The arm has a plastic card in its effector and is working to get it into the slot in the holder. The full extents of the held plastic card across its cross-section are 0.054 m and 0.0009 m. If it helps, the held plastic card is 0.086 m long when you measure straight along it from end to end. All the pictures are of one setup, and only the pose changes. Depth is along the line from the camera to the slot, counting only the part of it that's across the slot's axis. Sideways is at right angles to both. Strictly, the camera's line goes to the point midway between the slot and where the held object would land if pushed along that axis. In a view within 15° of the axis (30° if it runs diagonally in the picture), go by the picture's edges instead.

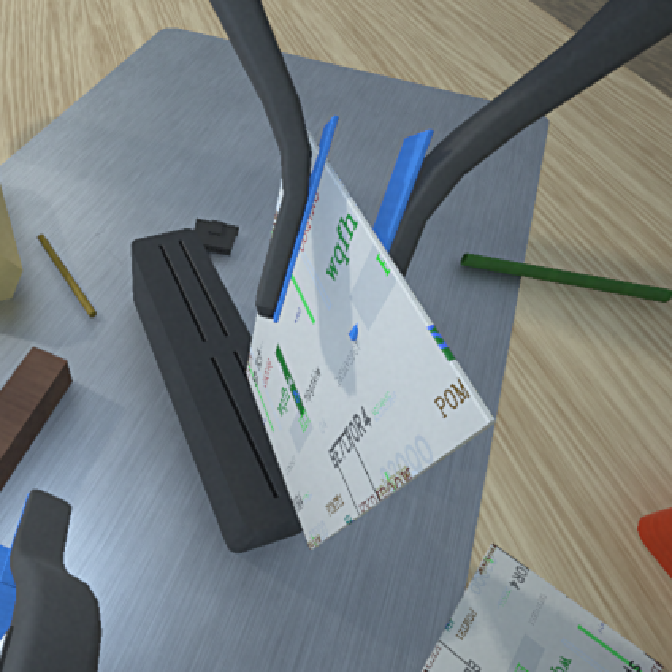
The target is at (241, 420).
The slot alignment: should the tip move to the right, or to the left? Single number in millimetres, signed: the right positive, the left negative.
-13
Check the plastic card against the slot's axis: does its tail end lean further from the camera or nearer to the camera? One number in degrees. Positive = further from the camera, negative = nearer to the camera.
-5
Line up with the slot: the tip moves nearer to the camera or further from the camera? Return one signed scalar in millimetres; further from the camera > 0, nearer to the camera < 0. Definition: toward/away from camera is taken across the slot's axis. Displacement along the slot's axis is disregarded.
13
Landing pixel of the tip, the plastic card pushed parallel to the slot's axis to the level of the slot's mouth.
(263, 472)

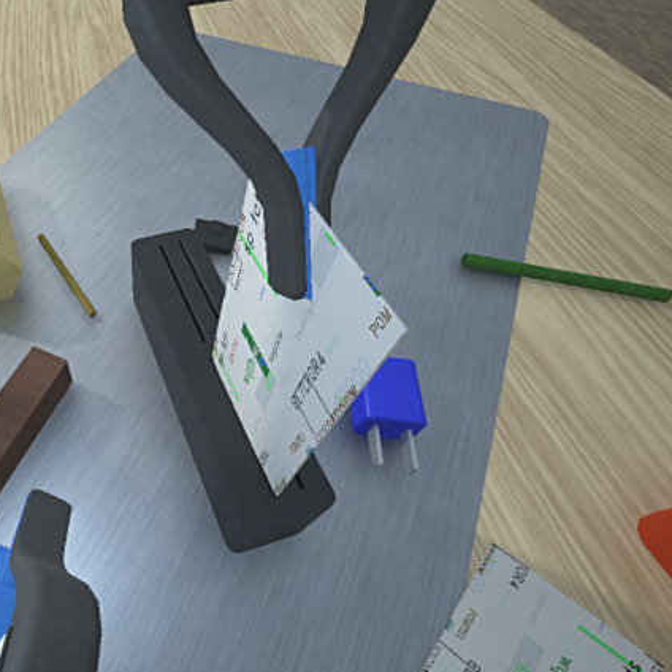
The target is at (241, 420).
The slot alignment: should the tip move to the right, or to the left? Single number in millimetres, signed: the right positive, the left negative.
0
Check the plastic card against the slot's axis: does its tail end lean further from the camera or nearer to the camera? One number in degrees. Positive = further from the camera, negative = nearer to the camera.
0
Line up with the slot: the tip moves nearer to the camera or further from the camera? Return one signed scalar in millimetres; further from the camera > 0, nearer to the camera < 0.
0
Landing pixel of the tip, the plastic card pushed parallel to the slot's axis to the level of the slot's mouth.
(241, 420)

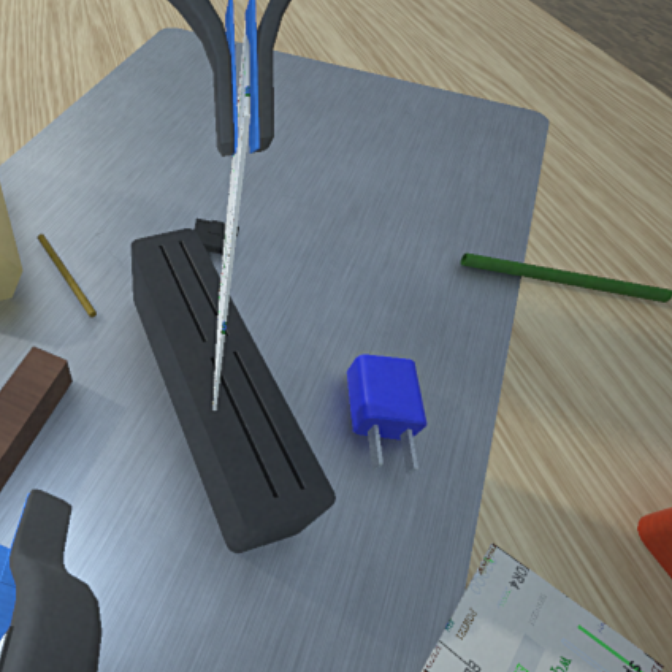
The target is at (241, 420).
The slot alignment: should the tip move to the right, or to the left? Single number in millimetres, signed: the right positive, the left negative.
15
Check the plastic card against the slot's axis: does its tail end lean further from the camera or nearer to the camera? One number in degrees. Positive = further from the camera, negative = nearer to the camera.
6
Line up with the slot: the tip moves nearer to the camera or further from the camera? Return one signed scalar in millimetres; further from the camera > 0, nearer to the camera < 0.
-18
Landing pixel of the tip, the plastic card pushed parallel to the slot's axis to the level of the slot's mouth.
(213, 366)

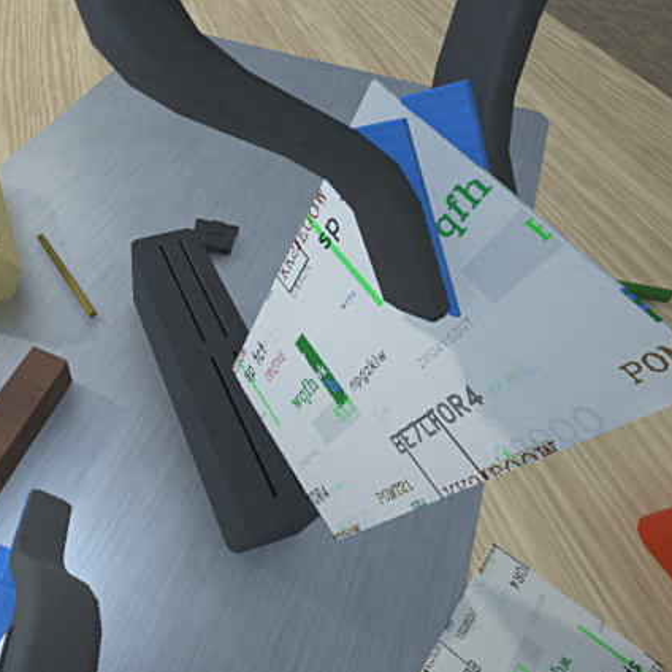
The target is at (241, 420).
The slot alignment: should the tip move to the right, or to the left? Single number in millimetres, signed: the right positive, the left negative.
-14
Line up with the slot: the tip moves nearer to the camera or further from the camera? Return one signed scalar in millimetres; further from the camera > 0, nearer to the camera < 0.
13
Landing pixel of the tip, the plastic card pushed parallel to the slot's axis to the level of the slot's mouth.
(264, 472)

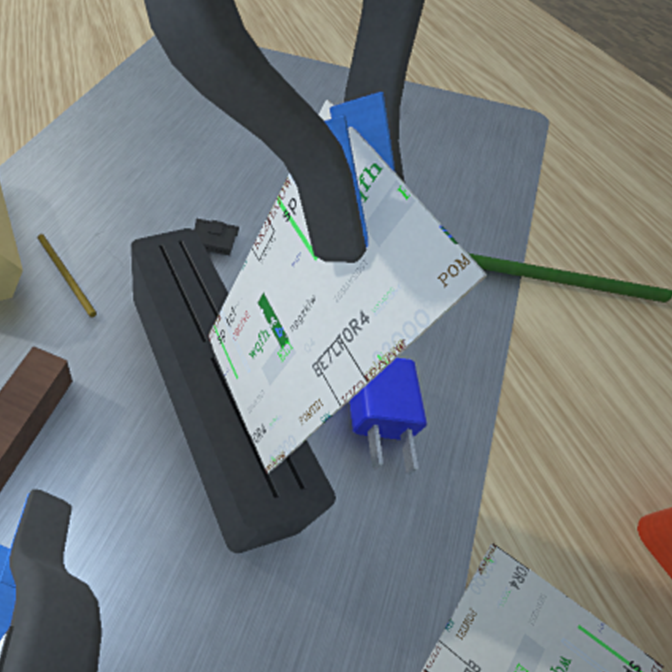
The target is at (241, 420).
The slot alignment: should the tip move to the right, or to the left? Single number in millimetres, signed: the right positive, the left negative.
4
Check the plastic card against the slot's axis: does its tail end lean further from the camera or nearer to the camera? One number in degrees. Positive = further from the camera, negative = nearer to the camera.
7
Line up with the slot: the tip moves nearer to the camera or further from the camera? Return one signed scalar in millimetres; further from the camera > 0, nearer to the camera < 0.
-5
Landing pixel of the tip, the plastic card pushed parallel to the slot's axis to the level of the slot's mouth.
(233, 404)

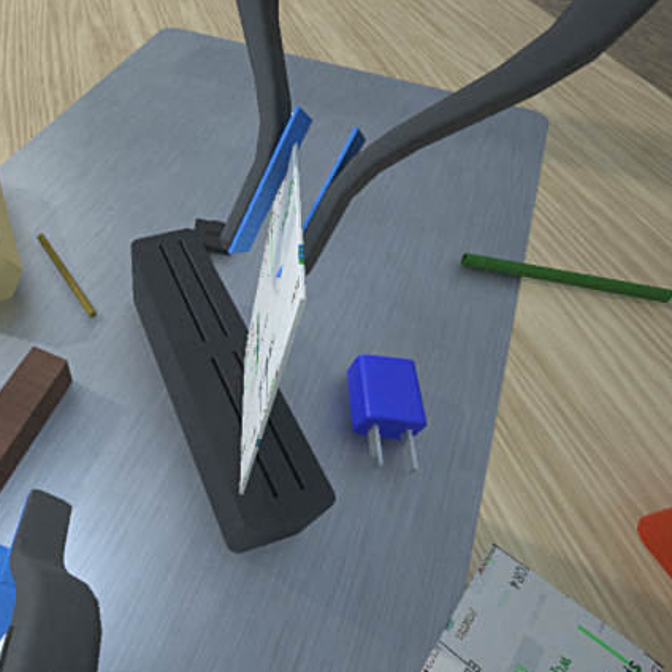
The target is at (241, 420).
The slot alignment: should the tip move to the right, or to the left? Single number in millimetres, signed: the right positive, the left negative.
0
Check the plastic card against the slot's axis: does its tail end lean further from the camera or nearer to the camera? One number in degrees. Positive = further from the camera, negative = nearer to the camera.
1
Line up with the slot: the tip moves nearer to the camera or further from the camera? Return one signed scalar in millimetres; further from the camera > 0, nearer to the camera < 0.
0
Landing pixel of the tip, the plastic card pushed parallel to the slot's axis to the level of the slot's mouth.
(242, 421)

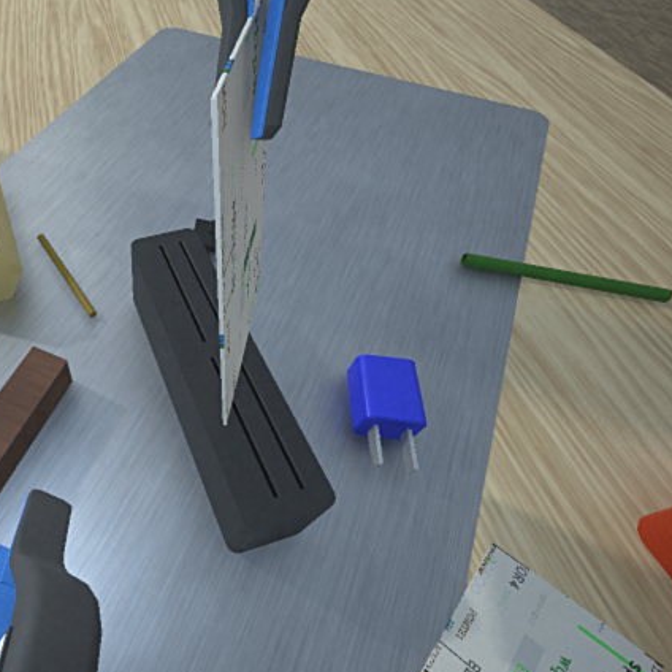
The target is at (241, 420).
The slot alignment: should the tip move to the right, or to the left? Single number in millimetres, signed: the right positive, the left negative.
7
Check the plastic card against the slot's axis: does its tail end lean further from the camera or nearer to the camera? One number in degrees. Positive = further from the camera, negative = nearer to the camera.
2
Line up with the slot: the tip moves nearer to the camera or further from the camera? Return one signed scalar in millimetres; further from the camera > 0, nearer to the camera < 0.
-10
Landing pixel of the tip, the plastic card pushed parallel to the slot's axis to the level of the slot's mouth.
(230, 391)

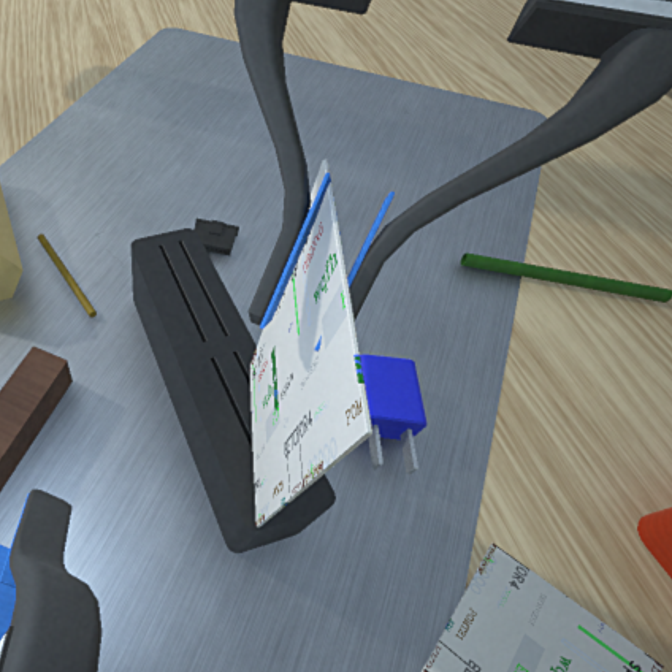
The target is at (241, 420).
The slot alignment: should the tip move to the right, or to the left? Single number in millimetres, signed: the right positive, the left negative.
-6
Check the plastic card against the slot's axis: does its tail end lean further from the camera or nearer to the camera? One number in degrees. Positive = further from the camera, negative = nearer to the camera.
-5
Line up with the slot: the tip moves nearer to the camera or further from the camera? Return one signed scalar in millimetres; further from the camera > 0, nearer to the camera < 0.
6
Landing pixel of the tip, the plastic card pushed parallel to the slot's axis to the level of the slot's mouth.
(252, 444)
